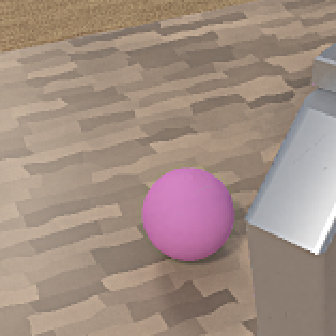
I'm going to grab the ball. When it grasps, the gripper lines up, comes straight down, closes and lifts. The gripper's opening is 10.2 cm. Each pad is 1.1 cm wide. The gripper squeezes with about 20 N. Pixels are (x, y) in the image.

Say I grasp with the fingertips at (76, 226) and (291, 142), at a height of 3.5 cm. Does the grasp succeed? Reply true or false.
false
